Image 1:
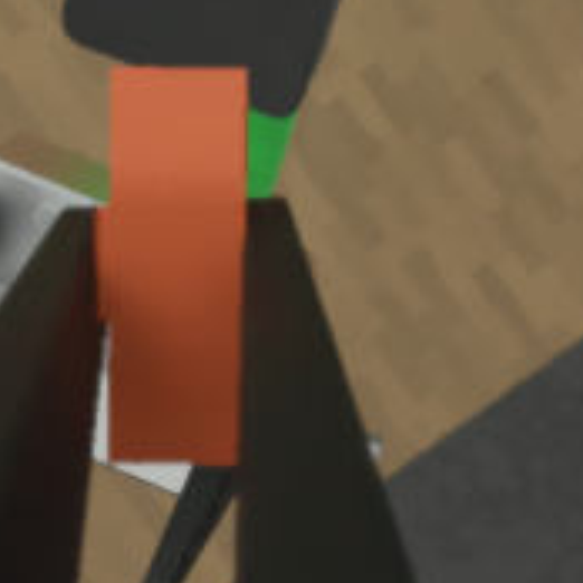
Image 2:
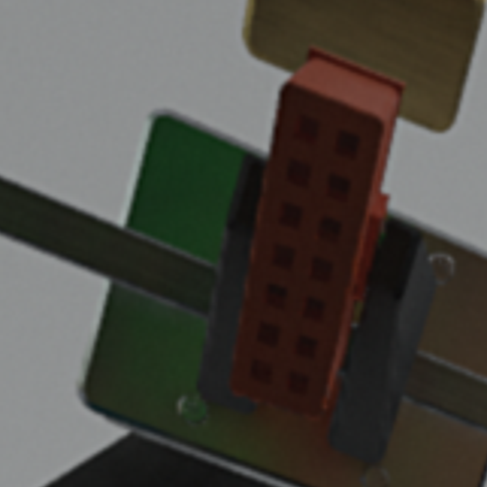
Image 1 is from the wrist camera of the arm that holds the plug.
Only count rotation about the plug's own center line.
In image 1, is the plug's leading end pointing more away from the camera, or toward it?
away

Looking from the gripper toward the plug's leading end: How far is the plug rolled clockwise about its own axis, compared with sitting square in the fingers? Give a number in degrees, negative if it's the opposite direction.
4
